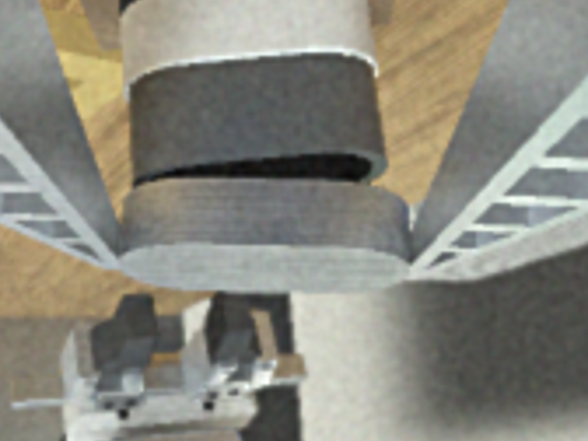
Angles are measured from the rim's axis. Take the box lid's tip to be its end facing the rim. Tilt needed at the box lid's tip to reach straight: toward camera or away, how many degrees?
Toward, 4°
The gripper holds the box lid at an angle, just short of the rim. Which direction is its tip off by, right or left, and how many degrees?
Right, 7 degrees
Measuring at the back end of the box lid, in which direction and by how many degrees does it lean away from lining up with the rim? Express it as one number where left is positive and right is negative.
+7°
